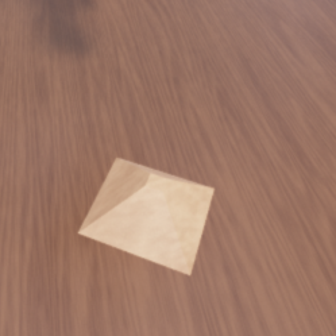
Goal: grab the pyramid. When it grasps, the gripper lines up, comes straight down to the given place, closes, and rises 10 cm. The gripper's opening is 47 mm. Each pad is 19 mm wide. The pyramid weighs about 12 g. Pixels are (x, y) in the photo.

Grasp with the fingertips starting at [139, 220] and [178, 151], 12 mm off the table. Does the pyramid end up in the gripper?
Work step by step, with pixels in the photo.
Way in: clear.
The fingers overlap it by 8 mm from their tips.
They meet a corner or a slope.
That's too steep for friction to hold.
Answer: No.
